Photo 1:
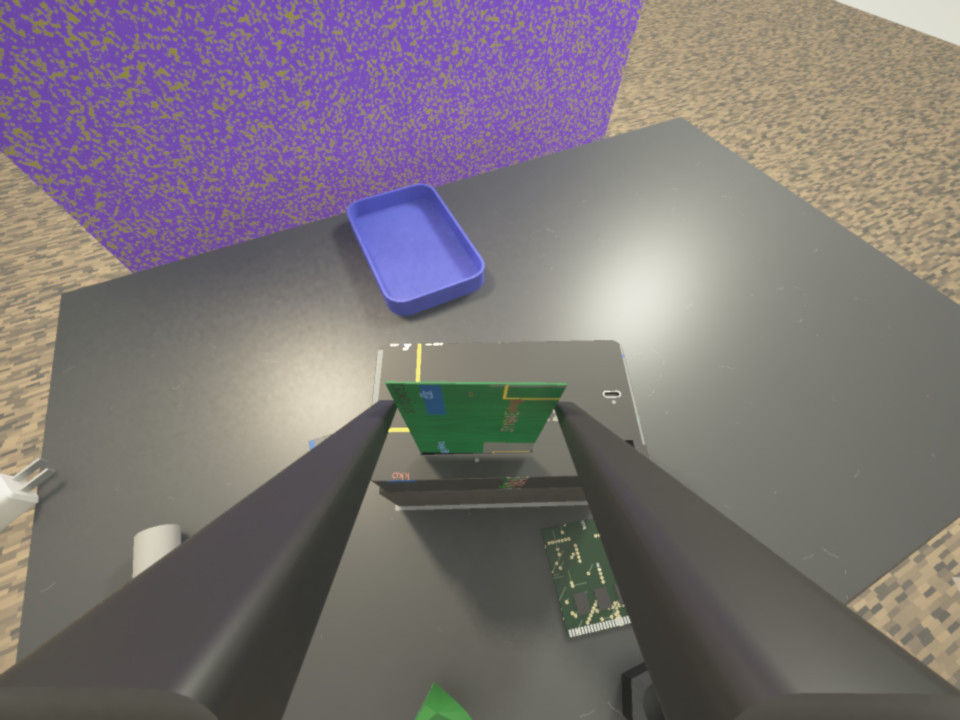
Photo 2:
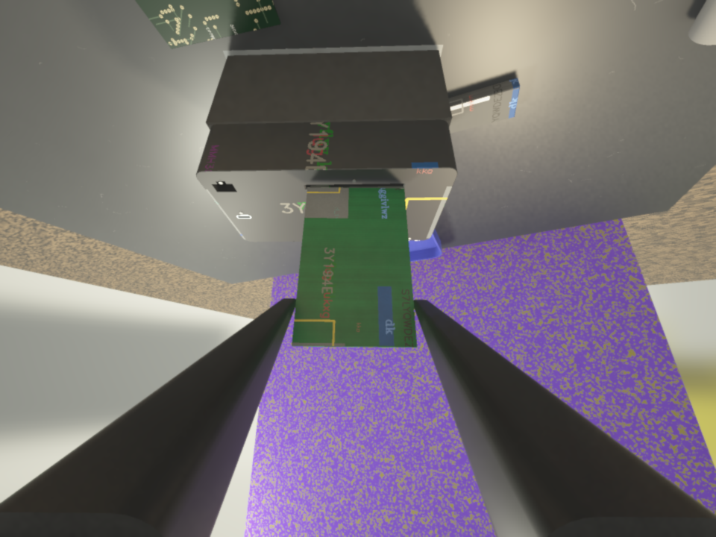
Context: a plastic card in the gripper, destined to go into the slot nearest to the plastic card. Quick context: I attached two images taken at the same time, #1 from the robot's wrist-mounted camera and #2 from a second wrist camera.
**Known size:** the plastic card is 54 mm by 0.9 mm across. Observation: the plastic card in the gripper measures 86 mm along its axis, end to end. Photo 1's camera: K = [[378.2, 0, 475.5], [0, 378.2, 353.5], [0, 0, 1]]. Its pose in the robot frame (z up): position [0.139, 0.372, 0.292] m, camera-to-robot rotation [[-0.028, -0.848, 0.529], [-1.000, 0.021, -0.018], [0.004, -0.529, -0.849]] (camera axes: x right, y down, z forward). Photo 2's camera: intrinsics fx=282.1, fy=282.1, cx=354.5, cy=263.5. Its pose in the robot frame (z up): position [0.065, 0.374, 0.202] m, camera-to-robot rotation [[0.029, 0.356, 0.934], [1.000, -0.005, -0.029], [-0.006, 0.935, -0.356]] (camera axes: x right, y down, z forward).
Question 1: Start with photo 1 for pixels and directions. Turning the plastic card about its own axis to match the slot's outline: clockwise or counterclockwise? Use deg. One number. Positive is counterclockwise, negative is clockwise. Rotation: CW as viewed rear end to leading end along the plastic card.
2
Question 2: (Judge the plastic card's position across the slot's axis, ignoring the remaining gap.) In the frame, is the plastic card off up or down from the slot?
down
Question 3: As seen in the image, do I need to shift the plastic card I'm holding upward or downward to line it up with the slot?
upward
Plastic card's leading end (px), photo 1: x=474, y=452
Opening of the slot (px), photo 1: x=476, y=450
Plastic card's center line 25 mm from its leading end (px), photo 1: x=475, y=438
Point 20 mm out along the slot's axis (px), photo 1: x=476, y=440
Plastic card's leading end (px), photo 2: x=355, y=188
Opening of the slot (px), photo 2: x=354, y=186
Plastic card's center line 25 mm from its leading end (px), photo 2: x=355, y=226
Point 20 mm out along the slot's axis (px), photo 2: x=354, y=216
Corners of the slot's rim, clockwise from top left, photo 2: x=305, y=185, x=404, y=184, x=403, y=187, x=305, y=188
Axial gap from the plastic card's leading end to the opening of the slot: 2.2 mm
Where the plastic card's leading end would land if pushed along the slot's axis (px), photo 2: x=356, y=184
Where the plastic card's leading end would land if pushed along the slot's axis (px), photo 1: x=474, y=453
